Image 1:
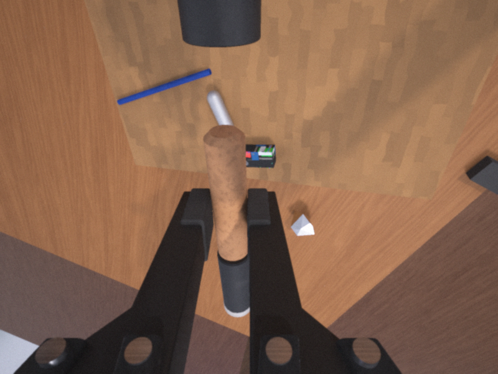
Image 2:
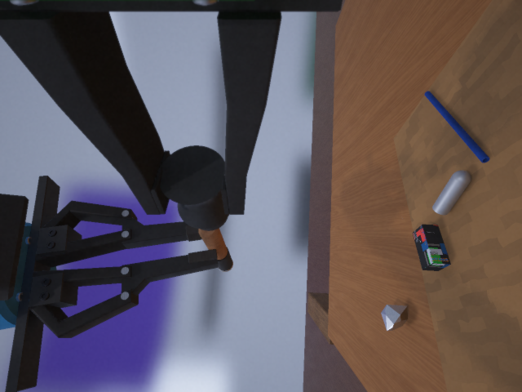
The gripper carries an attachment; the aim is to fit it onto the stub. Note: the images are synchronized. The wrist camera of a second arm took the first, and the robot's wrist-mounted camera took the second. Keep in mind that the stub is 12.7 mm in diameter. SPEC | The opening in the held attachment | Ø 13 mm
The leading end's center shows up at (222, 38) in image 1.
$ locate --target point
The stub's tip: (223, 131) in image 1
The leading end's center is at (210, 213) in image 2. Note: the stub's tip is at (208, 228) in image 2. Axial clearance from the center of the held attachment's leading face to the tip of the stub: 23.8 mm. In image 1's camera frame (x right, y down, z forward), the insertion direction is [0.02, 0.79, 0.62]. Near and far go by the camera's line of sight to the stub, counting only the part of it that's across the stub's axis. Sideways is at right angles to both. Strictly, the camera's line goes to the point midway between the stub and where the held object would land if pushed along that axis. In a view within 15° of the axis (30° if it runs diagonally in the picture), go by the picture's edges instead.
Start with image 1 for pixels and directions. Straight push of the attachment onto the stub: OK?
No. Move the attachment 1.5 mm left and 4.8 mm closer to the camera. Then guide it straight on.
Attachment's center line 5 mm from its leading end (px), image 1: (220, 16)
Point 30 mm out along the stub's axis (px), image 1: (213, 13)
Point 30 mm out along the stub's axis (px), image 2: (198, 208)
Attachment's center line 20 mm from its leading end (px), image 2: (203, 197)
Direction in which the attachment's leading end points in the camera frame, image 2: [0.00, 0.43, 0.90]
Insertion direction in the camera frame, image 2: [0.00, 0.45, 0.90]
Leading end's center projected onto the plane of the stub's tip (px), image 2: (216, 228)
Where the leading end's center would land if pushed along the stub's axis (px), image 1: (228, 123)
